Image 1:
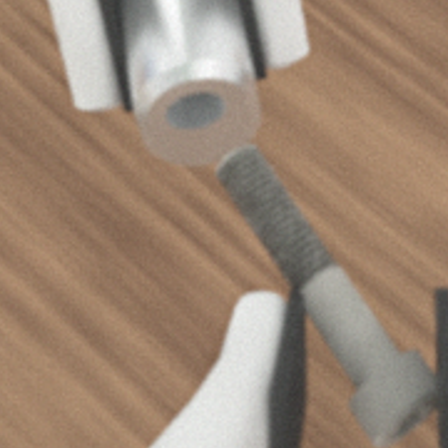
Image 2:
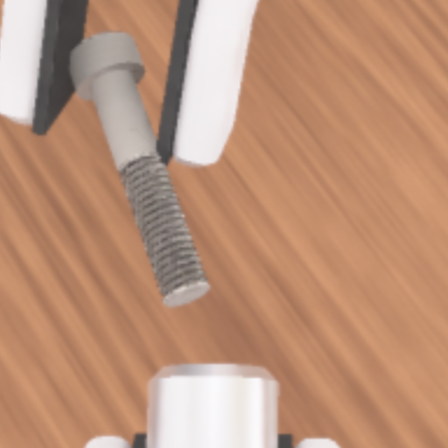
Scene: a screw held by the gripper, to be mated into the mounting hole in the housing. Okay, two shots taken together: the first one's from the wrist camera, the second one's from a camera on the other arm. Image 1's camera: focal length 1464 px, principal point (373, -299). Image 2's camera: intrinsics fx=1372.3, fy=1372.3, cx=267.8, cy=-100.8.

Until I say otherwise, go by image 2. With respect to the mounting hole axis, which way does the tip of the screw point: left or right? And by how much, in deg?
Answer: 21° right
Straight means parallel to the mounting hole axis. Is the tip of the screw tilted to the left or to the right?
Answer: The tip is tilted to the right.
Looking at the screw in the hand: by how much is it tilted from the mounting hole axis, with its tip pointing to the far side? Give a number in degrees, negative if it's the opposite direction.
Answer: -10
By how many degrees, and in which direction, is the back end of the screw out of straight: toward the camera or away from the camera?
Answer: 10°, away from the camera
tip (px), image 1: (235, 160)
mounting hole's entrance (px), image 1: (195, 111)
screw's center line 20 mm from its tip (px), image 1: (331, 302)
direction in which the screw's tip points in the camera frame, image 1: [-0.58, -0.62, 0.53]
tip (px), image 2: (187, 296)
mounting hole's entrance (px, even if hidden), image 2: (216, 369)
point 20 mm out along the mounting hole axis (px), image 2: (219, 197)
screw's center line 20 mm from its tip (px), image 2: (134, 148)
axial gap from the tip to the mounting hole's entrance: 8 mm
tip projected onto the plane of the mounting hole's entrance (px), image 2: (185, 368)
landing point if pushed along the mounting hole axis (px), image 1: (224, 102)
